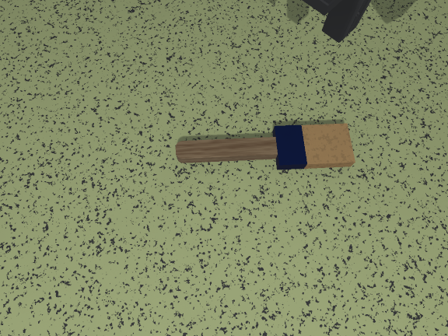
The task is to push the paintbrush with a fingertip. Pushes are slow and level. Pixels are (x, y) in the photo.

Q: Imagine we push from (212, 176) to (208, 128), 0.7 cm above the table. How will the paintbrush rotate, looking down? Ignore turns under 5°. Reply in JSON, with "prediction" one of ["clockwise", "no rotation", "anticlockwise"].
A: {"prediction": "clockwise"}
